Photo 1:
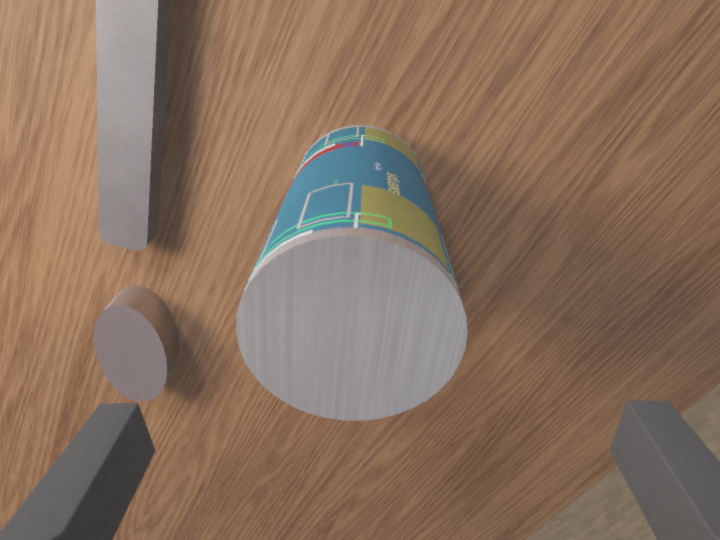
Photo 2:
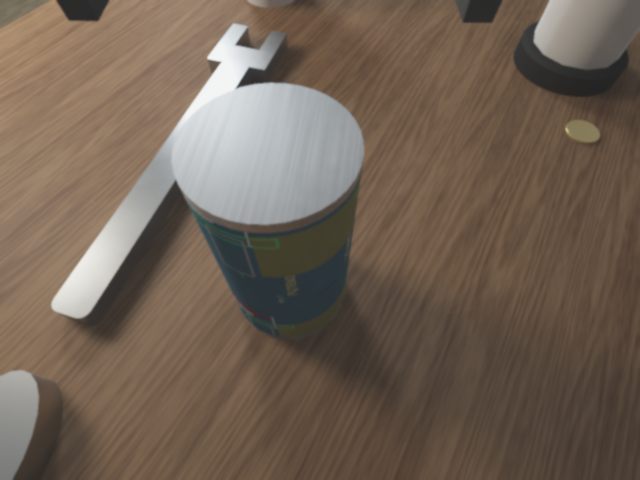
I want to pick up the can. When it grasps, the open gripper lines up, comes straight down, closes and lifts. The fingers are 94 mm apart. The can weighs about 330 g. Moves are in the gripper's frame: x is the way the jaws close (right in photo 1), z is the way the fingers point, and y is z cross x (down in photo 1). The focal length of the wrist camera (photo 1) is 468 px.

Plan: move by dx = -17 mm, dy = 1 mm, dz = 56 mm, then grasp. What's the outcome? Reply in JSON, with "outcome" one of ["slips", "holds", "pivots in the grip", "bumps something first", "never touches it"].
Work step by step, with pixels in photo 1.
Open fingertips: (170, 288) and (476, 284)
Their height above the table: 107 mm
Way in: clear.
The fingers overlap it by 15 mm from their tips.
Width at the pads: 66 mm
Once gripped, the pads press on it head-on.
Weight: about 330 g
Center of mass: (357, 243), 9 mm horizontally from the middle of where it's gripped
The pads can hold that.
Answer: {"outcome": "holds"}

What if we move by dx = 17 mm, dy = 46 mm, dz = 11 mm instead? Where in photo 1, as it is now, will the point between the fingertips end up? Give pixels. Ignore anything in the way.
(441, 516)

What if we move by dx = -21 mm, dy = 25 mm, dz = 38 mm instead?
(308, 386)

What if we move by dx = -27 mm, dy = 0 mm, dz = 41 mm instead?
(279, 311)

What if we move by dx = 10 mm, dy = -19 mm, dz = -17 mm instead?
(444, 431)

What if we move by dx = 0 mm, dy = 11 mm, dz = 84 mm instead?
(376, 268)

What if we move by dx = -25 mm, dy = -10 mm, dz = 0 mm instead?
(246, 393)

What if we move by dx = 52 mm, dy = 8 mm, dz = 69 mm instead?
(533, 278)
